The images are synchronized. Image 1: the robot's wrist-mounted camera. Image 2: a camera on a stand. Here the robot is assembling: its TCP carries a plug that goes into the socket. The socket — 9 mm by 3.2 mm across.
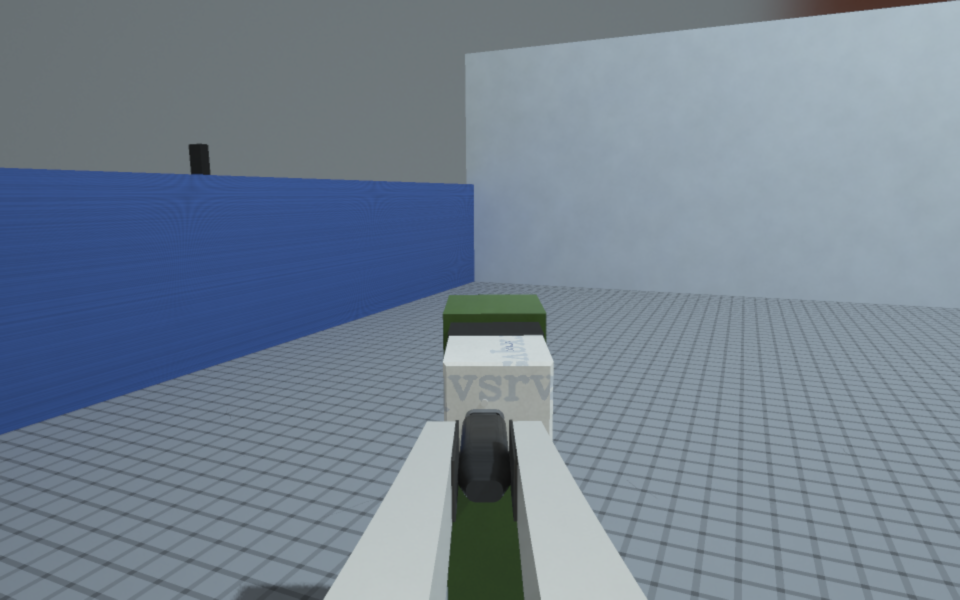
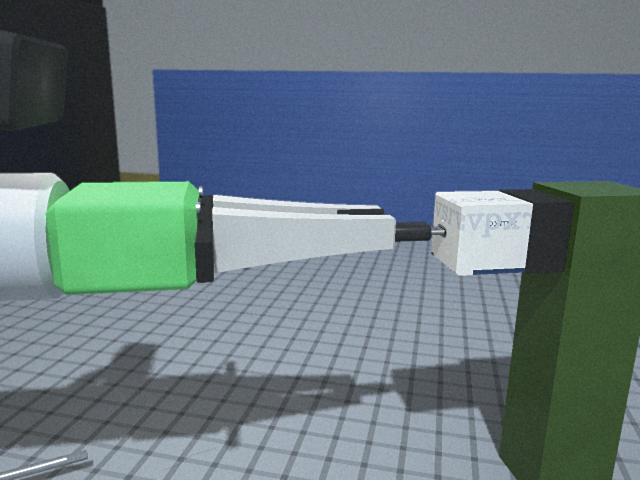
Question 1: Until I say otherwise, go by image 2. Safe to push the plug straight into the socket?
Yes. It's lined up and straight, so guide it straight in.
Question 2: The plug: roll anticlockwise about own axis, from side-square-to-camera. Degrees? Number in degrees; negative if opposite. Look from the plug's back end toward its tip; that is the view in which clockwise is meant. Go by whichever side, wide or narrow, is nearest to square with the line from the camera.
-15
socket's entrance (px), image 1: (484, 417)
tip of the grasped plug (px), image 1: (484, 417)
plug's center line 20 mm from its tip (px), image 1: (484, 447)
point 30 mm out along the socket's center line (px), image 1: (485, 465)
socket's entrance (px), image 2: (441, 230)
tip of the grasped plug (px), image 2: (441, 230)
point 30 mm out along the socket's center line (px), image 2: (378, 232)
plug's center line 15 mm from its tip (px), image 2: (410, 231)
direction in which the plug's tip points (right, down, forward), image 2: [0.98, -0.03, 0.18]
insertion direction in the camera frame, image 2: [0.98, -0.03, 0.18]
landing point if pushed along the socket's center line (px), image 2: (441, 230)
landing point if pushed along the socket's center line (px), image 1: (484, 417)
